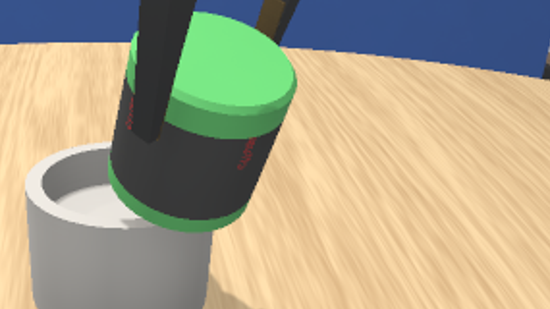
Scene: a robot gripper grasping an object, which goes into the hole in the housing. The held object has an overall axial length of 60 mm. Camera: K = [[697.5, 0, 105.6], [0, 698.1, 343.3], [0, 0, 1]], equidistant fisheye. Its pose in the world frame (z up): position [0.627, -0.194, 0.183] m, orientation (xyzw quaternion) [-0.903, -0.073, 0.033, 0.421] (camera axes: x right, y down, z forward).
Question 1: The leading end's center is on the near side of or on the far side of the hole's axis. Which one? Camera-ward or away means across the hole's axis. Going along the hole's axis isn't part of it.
Near side
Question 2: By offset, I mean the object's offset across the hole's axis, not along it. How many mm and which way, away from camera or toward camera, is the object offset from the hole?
16.6 mm toward the camera.
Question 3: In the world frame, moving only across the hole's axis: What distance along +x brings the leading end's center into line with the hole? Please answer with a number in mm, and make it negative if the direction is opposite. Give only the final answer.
-24.3
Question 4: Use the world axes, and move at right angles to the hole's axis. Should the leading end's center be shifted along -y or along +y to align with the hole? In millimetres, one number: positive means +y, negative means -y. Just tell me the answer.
14.4
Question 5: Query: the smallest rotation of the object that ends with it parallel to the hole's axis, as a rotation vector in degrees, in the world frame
[-18, -10, 0]
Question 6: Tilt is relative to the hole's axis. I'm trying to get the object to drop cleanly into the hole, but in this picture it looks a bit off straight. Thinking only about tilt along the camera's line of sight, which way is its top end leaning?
Toward the camera
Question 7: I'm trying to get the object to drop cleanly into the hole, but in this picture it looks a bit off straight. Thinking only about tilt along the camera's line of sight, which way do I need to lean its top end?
Away from the camera
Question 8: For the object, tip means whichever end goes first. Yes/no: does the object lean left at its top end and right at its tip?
no
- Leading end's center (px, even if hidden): [179, 180]
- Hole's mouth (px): [121, 179]
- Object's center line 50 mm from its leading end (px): [210, 78]
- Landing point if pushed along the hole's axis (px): [177, 201]
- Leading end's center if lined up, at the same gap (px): [121, 159]
